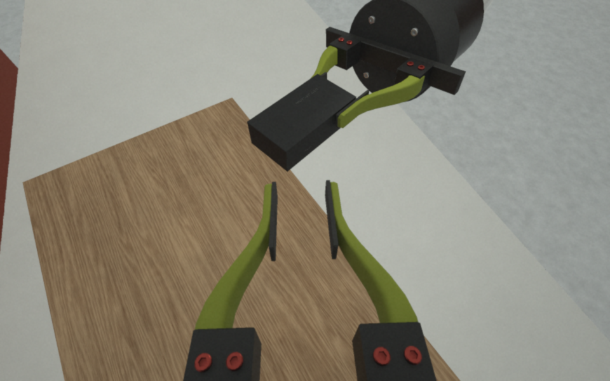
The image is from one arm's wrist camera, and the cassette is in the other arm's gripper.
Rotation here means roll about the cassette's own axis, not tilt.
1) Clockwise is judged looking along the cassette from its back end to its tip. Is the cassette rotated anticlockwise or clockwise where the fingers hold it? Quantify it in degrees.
7° anticlockwise
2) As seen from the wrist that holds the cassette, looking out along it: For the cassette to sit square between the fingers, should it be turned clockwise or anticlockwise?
Clockwise
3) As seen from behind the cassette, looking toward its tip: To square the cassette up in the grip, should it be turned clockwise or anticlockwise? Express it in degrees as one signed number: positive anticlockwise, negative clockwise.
-7
